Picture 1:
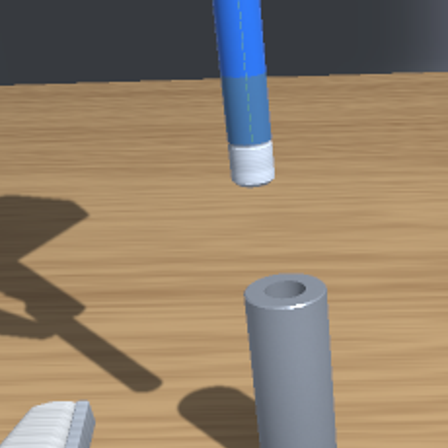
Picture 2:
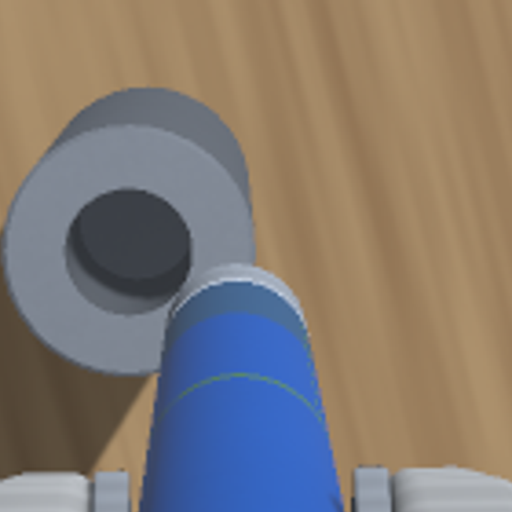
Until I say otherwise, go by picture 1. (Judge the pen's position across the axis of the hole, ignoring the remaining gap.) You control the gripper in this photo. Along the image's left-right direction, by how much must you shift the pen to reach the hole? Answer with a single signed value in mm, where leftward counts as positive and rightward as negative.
-4.9 mm
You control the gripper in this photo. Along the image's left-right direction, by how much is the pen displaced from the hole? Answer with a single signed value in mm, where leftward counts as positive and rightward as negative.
+4.9 mm
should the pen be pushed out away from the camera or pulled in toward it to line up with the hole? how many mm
pushed out away from the camera, 6.8 mm
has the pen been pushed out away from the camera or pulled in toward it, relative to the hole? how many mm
pulled in toward the camera, 6.8 mm
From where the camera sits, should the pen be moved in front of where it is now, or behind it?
behind
